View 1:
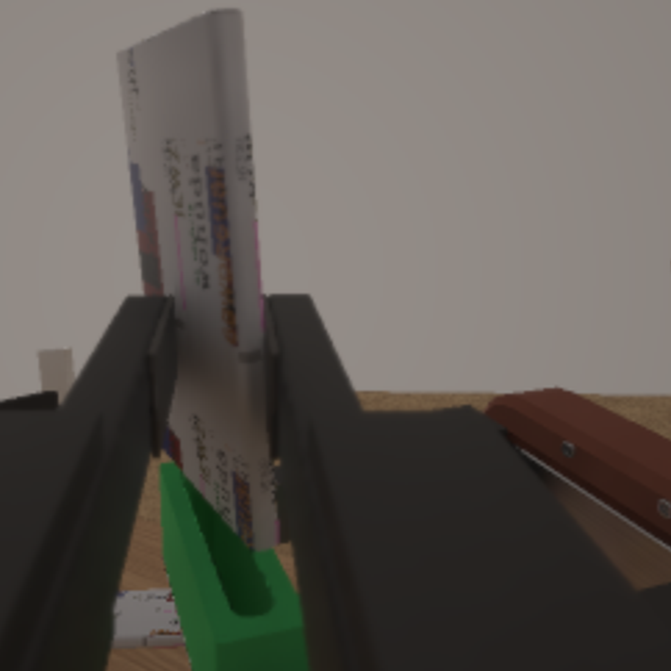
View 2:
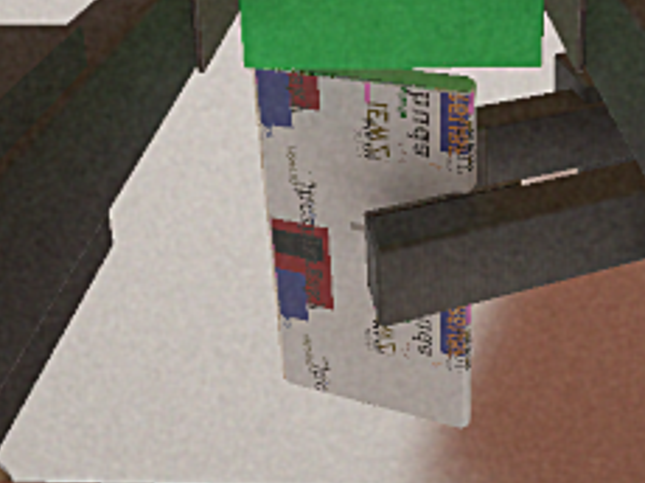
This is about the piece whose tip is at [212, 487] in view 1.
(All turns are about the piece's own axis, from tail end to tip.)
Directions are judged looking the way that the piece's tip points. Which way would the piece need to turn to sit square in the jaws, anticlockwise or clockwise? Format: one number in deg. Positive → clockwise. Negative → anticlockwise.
28.1

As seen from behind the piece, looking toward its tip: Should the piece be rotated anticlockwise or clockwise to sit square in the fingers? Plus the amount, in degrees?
28.1° clockwise

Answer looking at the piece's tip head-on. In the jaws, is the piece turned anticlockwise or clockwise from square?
Clockwise

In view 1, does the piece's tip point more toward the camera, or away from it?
Away
